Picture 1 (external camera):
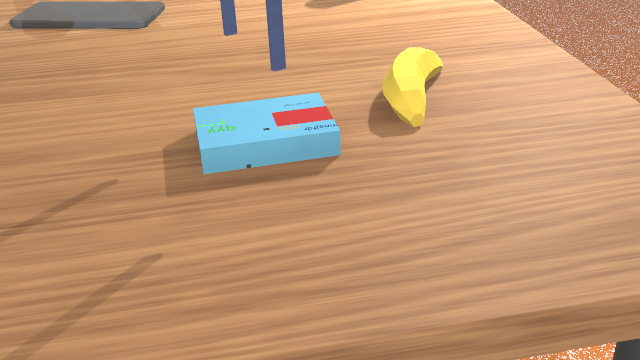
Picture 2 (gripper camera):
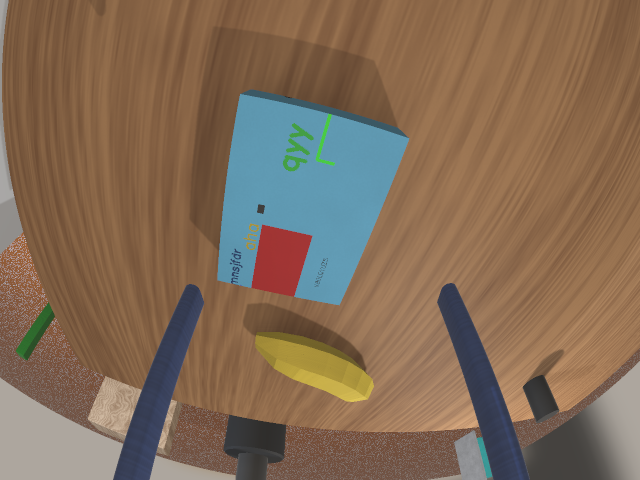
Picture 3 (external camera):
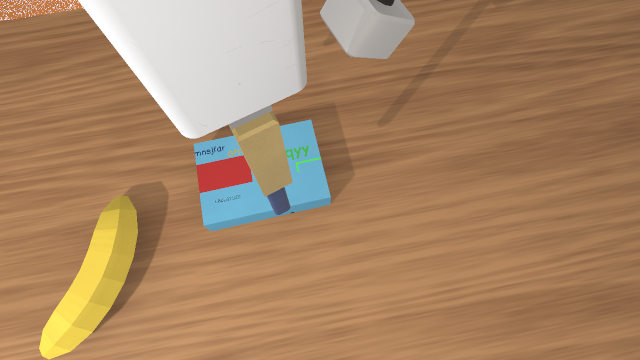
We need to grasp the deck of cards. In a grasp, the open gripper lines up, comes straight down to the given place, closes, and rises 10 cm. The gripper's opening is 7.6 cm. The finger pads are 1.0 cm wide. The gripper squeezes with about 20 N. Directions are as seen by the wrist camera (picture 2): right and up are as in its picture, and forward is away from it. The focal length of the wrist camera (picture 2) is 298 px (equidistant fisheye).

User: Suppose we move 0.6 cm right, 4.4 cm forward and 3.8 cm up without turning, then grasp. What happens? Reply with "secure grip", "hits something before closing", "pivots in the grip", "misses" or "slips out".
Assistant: hits something before closing
